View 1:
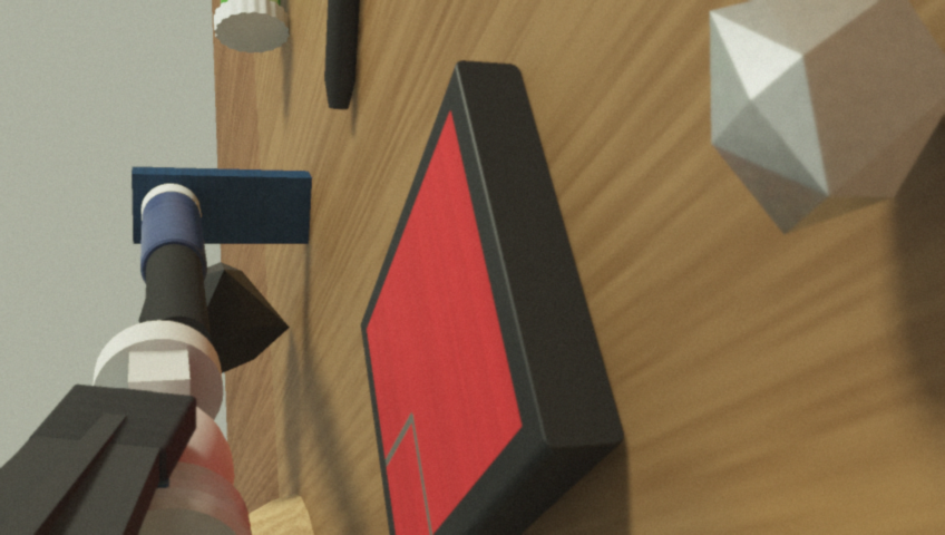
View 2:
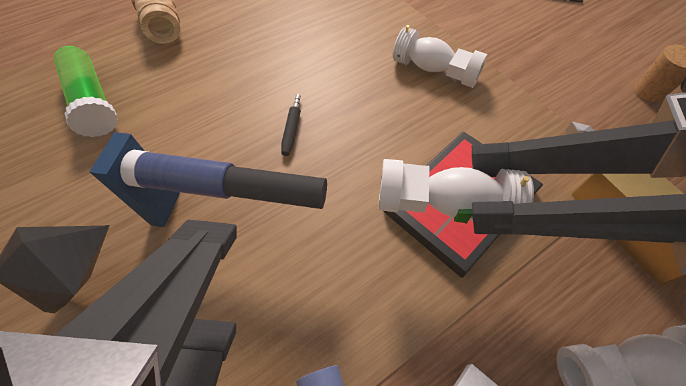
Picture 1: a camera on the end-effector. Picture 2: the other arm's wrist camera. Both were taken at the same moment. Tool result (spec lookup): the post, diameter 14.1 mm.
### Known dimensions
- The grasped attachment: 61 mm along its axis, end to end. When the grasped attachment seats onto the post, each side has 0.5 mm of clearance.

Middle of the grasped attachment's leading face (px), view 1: (158, 374)
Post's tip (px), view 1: (178, 344)
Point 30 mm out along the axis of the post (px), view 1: (182, 415)
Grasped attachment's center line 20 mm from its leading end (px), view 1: (159, 426)
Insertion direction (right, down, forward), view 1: [-0.31, -0.37, 0.87]
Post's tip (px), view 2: (323, 193)
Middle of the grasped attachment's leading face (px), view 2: (380, 184)
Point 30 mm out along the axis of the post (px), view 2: (390, 202)
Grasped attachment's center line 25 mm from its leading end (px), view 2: (437, 190)
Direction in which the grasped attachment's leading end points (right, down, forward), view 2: [-0.99, -0.11, 0.08]
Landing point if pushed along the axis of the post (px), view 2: (326, 177)
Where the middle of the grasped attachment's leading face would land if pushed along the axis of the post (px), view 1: (158, 319)
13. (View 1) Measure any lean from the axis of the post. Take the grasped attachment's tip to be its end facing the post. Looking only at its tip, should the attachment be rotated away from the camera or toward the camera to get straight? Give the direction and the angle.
Toward the camera, 2°
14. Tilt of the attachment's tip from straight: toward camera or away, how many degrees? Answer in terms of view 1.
Away, 2°
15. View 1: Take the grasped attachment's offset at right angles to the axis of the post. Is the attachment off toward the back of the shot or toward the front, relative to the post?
Toward the front
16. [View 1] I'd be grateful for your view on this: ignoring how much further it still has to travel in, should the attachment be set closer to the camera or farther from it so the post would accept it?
farther
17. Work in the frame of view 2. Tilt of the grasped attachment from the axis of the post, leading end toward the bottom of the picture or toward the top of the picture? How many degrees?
2° down
